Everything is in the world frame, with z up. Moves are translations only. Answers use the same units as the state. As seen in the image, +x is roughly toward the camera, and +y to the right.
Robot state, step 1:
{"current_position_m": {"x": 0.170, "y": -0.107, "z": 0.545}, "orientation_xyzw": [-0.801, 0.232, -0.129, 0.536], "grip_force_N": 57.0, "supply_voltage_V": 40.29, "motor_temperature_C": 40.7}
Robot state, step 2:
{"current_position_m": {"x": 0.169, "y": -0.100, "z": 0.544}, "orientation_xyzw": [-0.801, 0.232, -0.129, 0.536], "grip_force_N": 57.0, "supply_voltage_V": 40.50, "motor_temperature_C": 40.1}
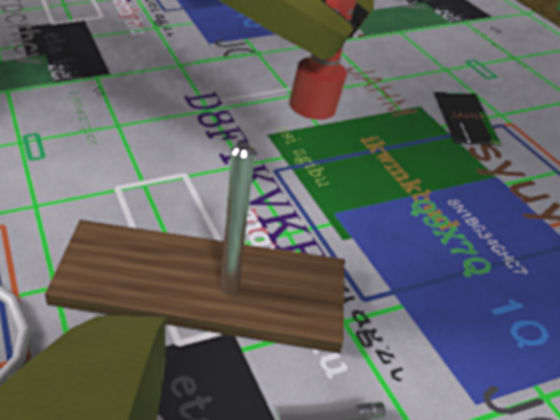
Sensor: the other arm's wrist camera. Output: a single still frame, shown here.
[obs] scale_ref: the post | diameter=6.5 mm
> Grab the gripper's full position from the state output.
{"x": 0.169, "y": -0.100, "z": 0.544}
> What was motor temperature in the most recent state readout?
40.1 C
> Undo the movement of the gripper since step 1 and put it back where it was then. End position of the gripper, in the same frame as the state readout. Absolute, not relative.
{"x": 0.170, "y": -0.107, "z": 0.545}
